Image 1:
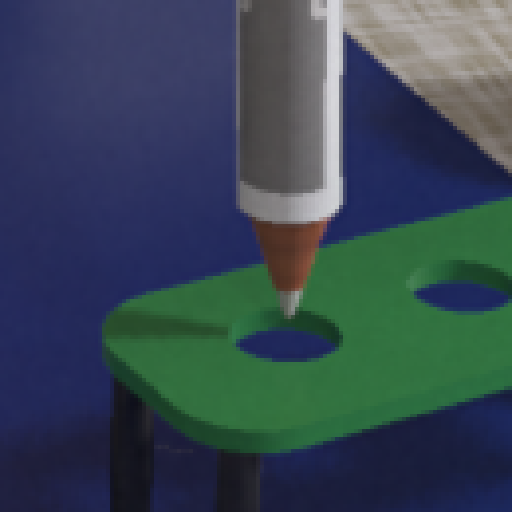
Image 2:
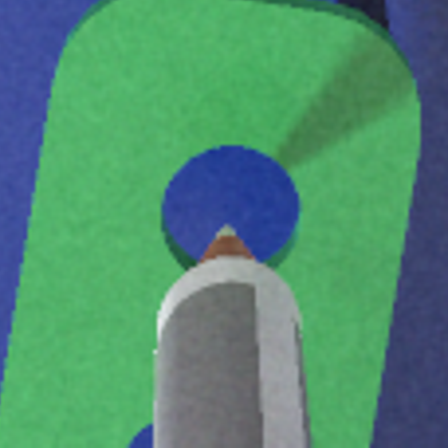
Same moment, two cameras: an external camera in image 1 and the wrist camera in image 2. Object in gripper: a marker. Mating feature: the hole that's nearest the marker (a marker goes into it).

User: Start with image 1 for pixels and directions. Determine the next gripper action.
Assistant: It's lined up and straight, so slide it straight in.
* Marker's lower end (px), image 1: (288, 314)
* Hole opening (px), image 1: (285, 335)
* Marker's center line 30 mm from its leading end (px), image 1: (289, 73)
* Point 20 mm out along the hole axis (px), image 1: (291, 179)
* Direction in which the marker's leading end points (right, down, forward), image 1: [0.03, 0.95, 0.32]
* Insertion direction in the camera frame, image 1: [0.01, 0.93, 0.36]
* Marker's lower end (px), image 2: (226, 232)
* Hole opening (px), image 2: (231, 215)
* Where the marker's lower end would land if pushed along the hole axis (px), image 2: (227, 215)
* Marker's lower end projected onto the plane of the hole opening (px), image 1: (287, 336)

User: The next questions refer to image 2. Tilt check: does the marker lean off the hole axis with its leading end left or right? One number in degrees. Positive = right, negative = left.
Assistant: -3

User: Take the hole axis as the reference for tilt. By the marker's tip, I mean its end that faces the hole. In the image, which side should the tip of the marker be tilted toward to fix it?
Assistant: Right
